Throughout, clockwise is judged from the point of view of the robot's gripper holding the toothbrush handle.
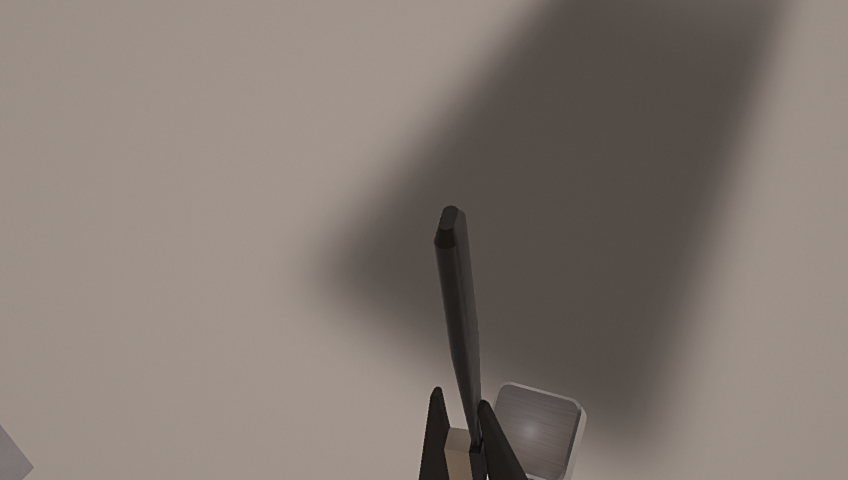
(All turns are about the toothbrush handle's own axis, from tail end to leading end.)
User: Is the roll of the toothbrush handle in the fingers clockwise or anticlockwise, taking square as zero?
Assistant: Clockwise
